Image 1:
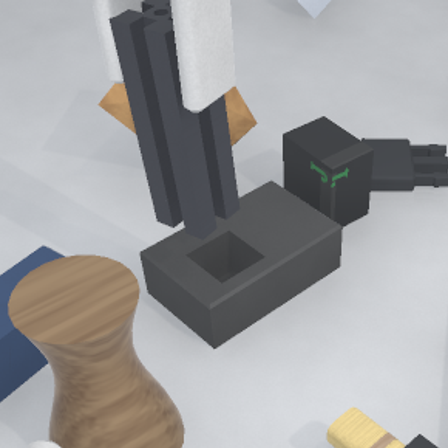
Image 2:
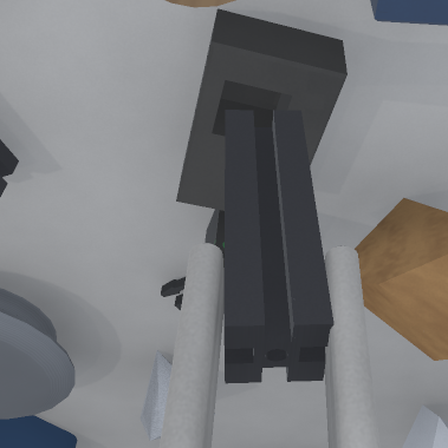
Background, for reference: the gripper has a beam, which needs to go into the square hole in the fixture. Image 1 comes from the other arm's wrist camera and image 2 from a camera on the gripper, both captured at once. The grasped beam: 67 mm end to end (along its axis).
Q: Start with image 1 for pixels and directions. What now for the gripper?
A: Swing the beam's rear end 3° right and 3° to the near side, pivoting on its tip. Turn it 12° clockwise, as seen from its rear end. Shift the beam 7.7 mm right and 2.8 mm to the far side. Then slide it straight in.

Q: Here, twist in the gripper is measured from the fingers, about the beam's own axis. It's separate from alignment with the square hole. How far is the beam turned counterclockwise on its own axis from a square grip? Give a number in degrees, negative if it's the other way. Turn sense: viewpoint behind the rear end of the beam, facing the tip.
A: -2
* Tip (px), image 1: (198, 215)
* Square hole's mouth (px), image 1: (225, 256)
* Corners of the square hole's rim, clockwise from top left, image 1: (185, 255), (229, 230), (265, 256), (221, 283)
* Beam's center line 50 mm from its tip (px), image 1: (172, 72)
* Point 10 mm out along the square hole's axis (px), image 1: (223, 234)
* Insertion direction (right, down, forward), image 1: [-0.03, 0.65, 0.76]
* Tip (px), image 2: (262, 139)
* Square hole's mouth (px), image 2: (250, 115)
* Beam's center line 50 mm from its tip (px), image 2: (272, 285)
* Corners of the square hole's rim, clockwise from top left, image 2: (225, 79), (292, 95), (274, 147), (211, 133)
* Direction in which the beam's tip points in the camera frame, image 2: [-0.06, -0.67, 0.74]
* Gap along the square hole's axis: 21.4 mm
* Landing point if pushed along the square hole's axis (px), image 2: (264, 95)
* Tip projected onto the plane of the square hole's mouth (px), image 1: (204, 262)

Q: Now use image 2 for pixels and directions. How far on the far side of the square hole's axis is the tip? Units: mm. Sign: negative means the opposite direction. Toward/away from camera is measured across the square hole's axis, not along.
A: -7.3
